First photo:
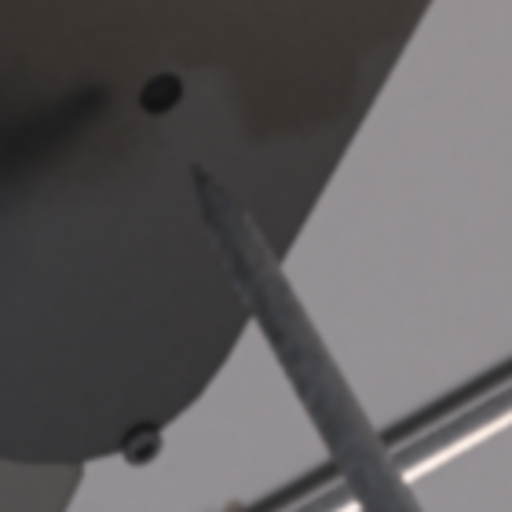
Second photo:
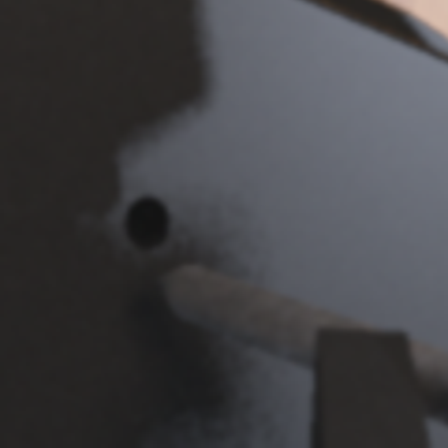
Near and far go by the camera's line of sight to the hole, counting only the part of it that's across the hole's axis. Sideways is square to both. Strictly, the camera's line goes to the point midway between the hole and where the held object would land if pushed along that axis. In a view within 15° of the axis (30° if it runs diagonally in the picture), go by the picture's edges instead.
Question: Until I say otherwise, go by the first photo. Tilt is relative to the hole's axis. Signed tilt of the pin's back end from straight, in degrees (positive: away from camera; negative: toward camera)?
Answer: +21°
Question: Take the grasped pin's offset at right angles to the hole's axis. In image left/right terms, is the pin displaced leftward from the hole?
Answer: Yes
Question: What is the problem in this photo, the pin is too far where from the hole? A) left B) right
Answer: A
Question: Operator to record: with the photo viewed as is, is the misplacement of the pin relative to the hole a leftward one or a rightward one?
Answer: Leftward
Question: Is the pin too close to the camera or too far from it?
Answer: Too close
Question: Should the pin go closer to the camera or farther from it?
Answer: Farther
